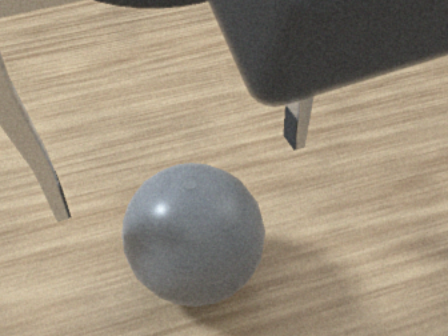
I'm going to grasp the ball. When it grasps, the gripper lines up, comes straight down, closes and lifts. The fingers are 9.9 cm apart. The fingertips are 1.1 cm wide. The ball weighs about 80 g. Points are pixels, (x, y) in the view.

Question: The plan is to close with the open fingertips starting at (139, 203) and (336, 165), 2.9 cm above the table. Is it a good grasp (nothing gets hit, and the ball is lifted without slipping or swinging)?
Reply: No.
